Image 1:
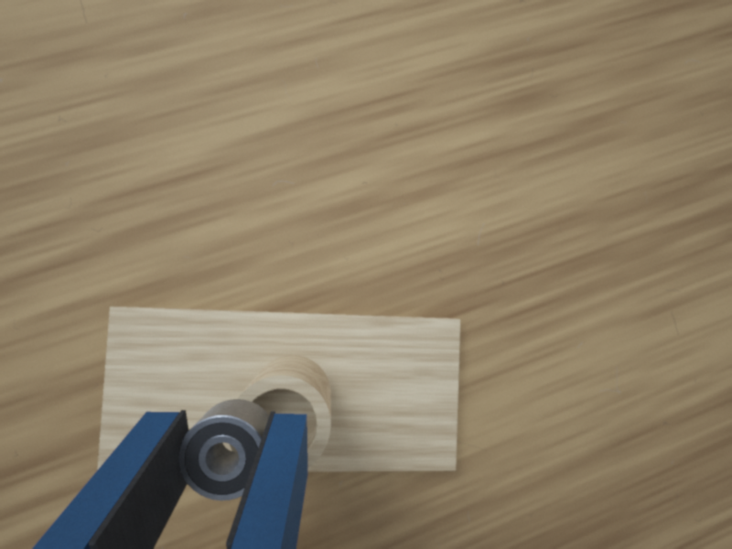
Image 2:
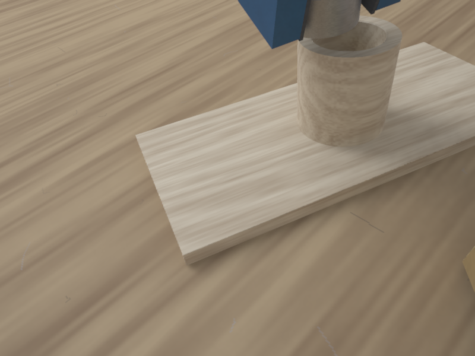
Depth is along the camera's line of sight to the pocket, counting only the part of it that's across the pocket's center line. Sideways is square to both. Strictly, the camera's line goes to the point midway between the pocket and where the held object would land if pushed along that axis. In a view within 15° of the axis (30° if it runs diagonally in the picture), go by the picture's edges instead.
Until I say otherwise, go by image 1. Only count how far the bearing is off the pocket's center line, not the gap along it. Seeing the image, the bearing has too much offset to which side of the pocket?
The left
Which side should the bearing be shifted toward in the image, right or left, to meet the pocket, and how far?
Right, 11 mm
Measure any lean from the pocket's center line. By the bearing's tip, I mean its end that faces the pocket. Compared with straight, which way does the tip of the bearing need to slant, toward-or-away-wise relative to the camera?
Away from the camera
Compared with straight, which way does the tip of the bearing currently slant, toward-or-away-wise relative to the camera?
Toward the camera
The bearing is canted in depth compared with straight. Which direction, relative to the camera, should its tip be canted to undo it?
Away from the camera
